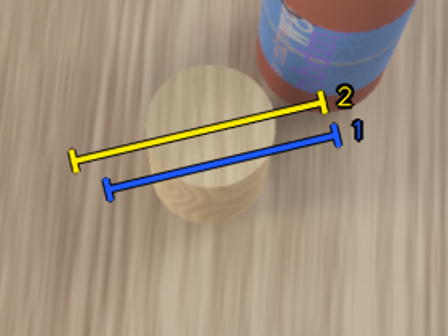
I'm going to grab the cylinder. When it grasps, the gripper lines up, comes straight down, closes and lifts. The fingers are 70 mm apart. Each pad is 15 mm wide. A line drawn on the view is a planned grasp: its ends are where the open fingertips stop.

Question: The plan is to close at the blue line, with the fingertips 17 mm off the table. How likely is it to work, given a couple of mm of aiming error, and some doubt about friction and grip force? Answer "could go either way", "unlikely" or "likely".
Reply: likely
